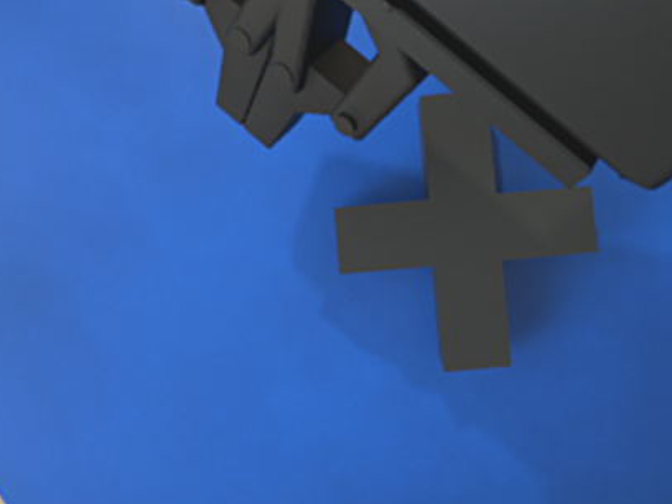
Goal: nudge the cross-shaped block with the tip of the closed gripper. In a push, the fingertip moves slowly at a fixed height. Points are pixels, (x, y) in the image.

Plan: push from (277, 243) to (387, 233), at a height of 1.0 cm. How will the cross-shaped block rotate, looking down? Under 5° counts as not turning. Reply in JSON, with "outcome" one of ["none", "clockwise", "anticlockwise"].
{"outcome": "none"}
